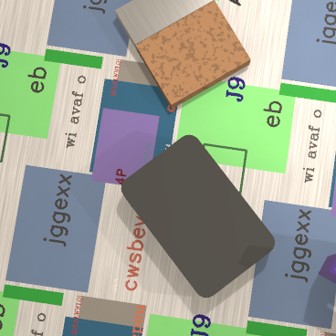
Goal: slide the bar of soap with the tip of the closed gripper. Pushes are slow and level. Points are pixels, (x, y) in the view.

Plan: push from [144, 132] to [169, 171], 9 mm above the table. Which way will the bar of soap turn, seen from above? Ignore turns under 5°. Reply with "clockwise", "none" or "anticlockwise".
none
